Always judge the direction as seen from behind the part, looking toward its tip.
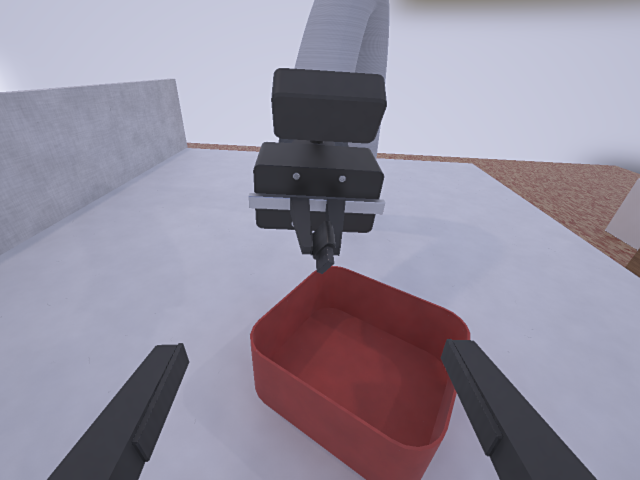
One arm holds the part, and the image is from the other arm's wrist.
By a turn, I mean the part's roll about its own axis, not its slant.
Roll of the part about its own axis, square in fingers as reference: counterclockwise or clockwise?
counterclockwise
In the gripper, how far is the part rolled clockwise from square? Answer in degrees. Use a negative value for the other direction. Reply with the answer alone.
-30
